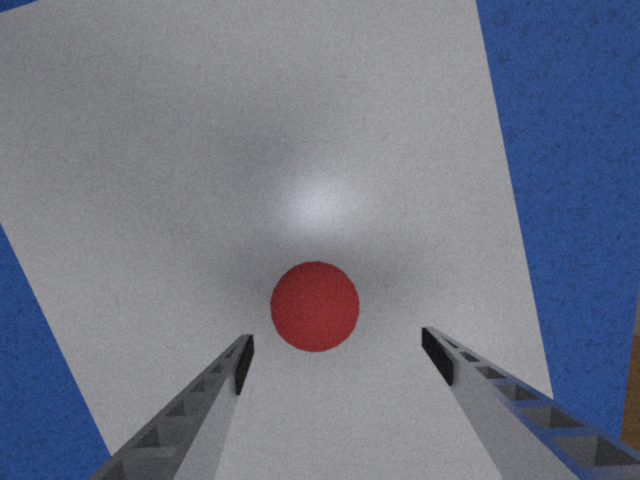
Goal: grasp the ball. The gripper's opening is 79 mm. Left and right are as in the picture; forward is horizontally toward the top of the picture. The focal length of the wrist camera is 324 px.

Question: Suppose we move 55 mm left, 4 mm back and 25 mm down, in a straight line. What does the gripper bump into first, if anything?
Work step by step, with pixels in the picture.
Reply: Path of the gripper's tip: (338, 339) to (233, 326)
Height above the table: 71 mm to 46 mm
After 48 mm, a finger hits the ball at (328, 324).
Answer: The ball

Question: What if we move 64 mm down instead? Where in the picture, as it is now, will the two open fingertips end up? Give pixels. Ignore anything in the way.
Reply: (270, 297) and (389, 292)

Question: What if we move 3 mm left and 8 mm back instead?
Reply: (248, 358) and (414, 351)

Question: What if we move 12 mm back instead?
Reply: (254, 366) and (419, 359)

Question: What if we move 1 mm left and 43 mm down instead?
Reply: (264, 309) and (394, 304)

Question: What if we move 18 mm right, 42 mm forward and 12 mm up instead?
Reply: (288, 260) and (477, 253)

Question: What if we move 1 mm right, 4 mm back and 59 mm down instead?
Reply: (271, 306) and (392, 301)

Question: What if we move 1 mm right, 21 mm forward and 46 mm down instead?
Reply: (267, 273) and (398, 268)
